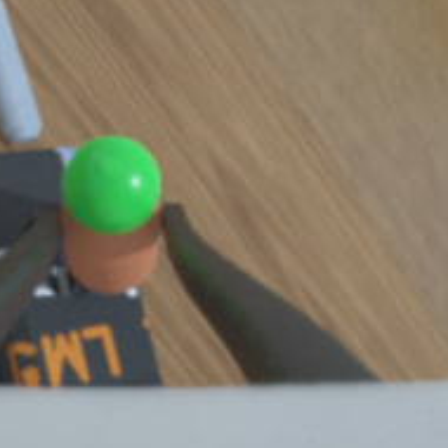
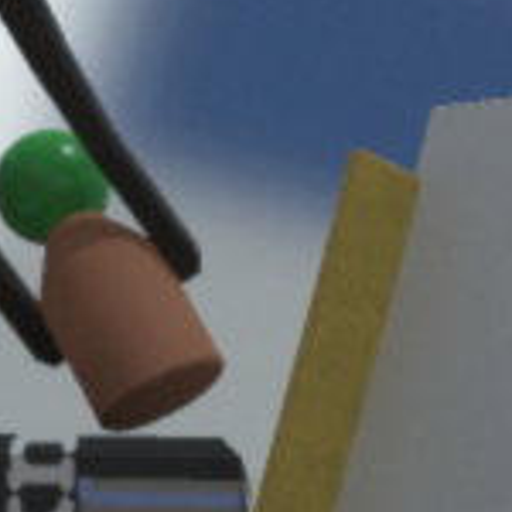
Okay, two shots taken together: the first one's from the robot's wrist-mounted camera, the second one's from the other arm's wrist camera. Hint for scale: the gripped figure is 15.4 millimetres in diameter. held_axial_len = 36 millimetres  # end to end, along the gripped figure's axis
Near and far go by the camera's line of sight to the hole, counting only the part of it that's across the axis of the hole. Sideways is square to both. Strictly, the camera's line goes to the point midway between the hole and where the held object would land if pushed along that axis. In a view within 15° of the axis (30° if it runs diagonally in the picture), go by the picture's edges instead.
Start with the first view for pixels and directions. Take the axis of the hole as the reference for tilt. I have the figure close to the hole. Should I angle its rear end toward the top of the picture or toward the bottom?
Bottom
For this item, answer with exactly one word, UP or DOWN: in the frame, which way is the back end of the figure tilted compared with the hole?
UP
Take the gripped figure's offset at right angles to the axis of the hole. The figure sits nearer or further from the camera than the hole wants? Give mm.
Further, 4 mm.
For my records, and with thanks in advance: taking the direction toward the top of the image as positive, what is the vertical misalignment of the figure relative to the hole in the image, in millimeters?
-4 mm
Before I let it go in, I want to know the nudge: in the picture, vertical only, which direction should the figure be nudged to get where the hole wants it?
Up
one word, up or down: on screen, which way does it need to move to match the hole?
up
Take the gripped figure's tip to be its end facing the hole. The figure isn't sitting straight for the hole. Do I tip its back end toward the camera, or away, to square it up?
Away
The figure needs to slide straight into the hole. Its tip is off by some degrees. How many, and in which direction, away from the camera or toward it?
26 degrees, away from the camera.
